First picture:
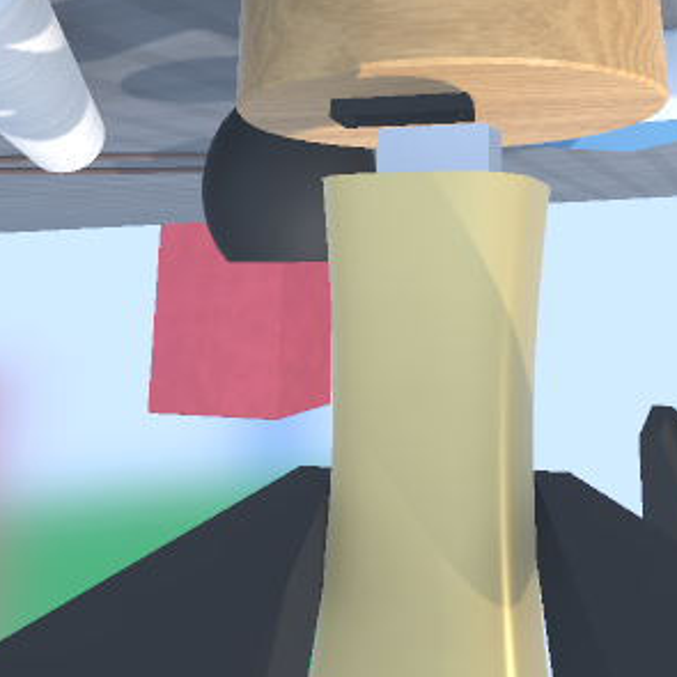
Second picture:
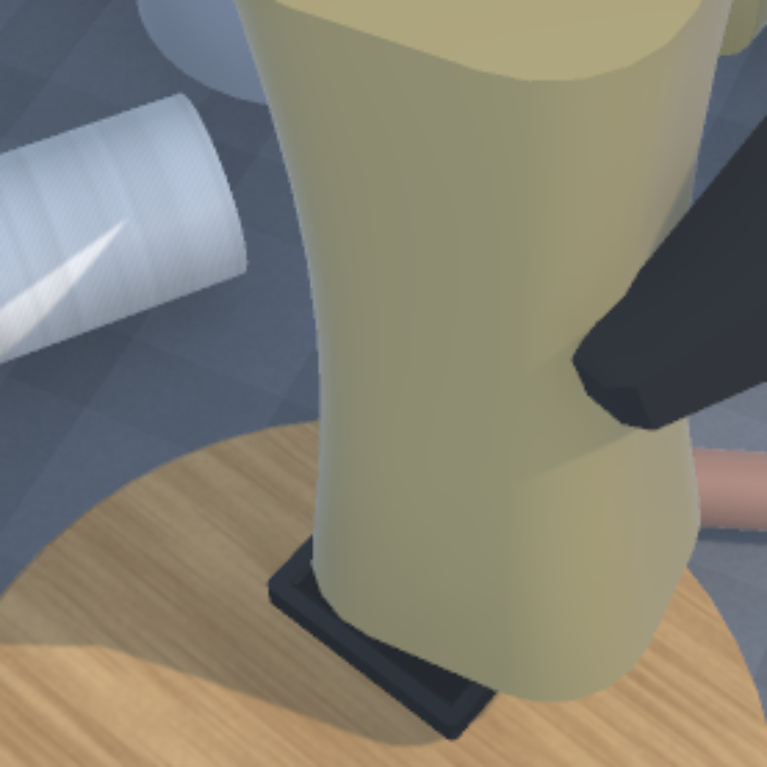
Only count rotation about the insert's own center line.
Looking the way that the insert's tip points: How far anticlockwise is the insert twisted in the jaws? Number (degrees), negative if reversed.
+21

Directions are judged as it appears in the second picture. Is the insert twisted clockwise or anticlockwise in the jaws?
Anticlockwise
